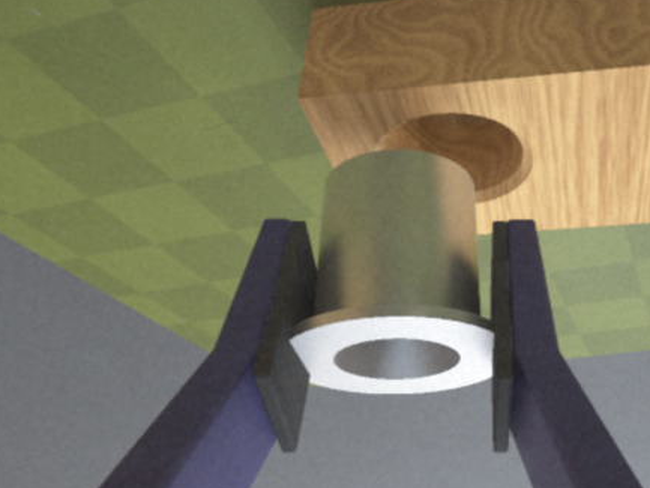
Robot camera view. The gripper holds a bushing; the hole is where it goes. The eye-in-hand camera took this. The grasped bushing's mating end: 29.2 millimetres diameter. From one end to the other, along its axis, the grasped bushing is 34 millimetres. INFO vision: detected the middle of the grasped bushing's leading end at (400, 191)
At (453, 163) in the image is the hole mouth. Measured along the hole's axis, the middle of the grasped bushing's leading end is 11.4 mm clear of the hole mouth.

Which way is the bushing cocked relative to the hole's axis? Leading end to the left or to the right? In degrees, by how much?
Left, 3 degrees

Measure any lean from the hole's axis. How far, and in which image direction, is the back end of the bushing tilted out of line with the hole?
3° to the right

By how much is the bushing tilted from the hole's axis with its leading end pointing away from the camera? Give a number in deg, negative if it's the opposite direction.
-1

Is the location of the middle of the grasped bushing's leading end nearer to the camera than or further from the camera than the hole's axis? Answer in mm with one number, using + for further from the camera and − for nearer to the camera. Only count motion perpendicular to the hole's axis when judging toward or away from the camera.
-6

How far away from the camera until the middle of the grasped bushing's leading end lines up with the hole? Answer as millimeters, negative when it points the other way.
6

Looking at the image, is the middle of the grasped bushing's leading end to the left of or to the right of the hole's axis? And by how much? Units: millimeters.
Left, 11 mm

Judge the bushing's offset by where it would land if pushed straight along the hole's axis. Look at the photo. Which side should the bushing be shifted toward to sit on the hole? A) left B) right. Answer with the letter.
B
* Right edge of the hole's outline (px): (523, 166)
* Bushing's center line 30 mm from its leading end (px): (397, 340)
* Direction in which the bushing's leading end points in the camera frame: [-0.04, -0.84, 0.54]
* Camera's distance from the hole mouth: 15.2 cm
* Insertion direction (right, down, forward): [0.00, -0.83, 0.56]
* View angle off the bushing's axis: 59 degrees
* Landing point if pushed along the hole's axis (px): (403, 145)
